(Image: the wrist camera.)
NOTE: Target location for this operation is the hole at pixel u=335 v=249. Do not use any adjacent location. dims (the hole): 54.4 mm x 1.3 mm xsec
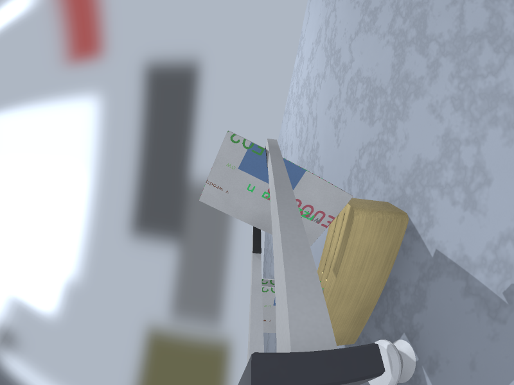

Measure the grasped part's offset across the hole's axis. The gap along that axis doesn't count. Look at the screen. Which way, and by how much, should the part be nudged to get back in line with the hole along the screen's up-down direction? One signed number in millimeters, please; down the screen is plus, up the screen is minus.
+16.3 mm
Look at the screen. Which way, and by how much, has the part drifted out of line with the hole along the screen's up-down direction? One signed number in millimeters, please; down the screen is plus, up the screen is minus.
-16.3 mm
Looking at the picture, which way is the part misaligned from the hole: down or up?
Up
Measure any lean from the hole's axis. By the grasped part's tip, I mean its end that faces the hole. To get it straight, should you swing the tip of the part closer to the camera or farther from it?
closer
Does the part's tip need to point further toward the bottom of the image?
No
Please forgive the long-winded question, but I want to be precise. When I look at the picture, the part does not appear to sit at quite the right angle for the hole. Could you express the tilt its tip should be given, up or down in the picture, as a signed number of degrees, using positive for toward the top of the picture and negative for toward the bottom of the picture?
+19°
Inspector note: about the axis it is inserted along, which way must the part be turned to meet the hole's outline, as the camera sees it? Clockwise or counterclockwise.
counterclockwise
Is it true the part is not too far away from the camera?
Yes
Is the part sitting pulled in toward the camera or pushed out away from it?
Pulled in toward the camera, 5.8 mm.
